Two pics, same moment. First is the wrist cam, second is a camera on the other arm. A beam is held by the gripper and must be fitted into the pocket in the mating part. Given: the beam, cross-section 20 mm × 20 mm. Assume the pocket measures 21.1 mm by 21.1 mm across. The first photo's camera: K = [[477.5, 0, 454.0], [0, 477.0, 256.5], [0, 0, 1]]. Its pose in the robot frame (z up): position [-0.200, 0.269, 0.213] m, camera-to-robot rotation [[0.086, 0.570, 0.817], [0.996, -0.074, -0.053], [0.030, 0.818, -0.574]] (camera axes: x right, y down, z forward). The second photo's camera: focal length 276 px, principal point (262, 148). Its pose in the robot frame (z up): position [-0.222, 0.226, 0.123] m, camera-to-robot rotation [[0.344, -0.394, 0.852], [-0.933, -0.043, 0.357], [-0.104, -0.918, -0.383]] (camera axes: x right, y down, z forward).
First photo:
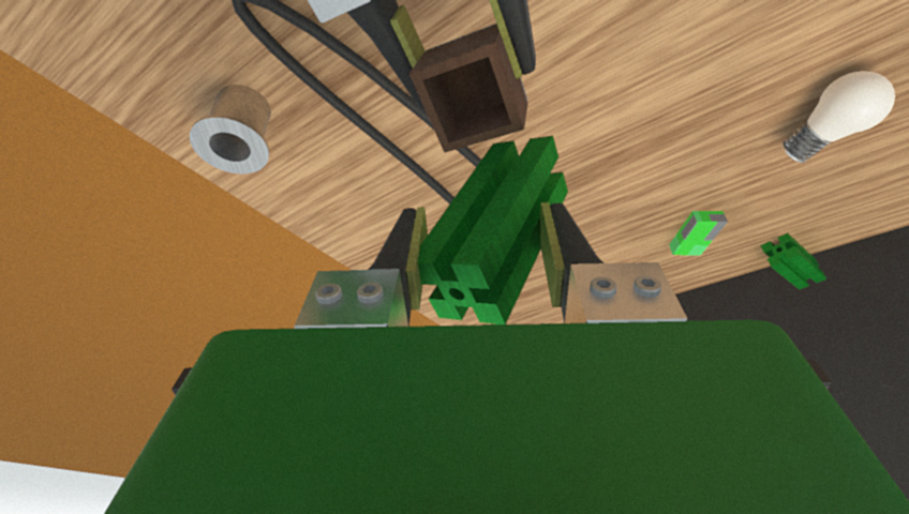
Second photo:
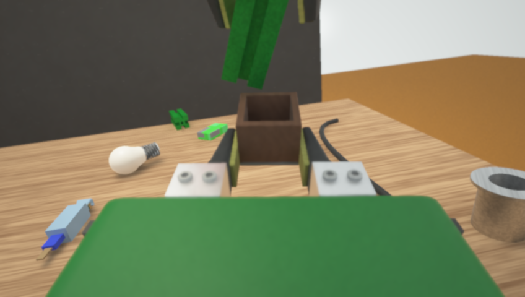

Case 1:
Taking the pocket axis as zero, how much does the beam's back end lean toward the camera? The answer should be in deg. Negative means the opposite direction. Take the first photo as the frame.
-9.2
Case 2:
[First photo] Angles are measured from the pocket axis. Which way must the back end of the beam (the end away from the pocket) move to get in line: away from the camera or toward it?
Toward it
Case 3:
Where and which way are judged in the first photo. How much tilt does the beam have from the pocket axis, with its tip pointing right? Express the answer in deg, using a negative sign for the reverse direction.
13.9
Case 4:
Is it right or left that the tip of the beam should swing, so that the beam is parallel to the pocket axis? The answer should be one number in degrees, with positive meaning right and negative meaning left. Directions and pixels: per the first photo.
-13.9
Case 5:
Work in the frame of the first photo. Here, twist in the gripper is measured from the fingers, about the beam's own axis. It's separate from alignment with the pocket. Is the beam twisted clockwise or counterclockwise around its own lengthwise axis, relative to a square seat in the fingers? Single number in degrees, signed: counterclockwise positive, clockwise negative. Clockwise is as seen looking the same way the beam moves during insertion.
19.3
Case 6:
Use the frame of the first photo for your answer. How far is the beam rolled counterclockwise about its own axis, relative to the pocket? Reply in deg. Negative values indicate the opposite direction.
-1.1
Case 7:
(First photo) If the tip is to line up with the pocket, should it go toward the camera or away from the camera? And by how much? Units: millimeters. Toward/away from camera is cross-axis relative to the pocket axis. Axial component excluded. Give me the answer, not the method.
toward, 14.9 mm
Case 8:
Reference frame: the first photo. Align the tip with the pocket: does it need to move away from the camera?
no
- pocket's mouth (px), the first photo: (467, 102)
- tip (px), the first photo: (530, 167)
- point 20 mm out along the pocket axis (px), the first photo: (456, 131)
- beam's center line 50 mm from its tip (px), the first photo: (466, 277)
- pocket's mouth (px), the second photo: (268, 107)
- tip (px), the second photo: (243, 75)
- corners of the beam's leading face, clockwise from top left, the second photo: (226, 62), (263, 72), (261, 89), (221, 79)
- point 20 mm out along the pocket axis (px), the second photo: (268, 64)
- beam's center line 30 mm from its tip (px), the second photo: (258, 14)
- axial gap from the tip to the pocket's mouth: 3.4 mm
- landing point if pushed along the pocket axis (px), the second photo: (243, 81)
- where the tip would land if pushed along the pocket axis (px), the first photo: (531, 162)
